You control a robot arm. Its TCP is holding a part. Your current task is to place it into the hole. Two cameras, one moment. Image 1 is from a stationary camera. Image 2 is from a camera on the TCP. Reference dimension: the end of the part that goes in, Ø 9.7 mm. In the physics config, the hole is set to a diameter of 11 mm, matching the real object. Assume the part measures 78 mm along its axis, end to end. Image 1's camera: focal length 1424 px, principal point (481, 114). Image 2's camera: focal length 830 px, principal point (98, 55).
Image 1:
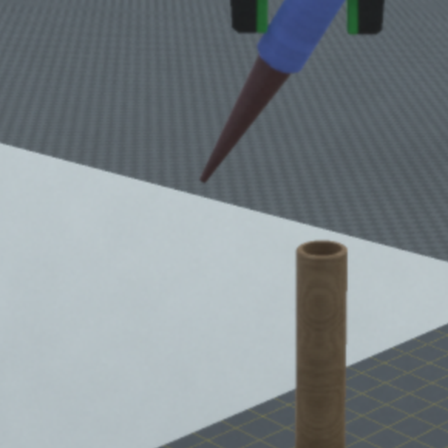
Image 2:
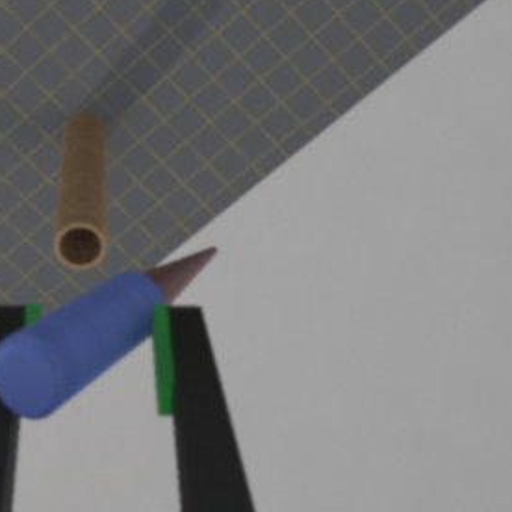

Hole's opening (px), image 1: (321, 248)
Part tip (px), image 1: (202, 180)
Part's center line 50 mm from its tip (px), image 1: (296, 29)
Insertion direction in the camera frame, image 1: [-0.04, 0.97, 0.26]
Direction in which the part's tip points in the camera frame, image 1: [-0.53, 0.75, 0.39]
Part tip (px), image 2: (213, 250)
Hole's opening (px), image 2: (80, 246)
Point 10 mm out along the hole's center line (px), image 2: (79, 267)
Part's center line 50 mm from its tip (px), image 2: (112, 319)
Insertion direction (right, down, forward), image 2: [0.00, -0.31, 0.95]
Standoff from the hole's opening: 23.6 mm
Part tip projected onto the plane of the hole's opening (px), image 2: (201, 201)
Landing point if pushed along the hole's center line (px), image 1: (203, 266)
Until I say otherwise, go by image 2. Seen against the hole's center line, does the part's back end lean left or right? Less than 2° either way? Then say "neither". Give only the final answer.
Left
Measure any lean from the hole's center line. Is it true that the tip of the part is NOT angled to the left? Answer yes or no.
yes
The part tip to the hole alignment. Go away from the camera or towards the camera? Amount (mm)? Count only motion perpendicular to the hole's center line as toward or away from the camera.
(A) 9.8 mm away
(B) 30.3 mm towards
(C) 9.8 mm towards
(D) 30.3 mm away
A
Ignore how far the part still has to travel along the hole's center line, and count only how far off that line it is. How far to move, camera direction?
9.8 mm away from the camera.
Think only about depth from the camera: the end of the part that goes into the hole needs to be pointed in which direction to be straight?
Toward the camera
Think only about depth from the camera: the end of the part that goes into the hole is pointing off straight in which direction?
Away from the camera
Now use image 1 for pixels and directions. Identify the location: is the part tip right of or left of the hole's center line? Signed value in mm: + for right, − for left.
-31.1
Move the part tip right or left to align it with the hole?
Right
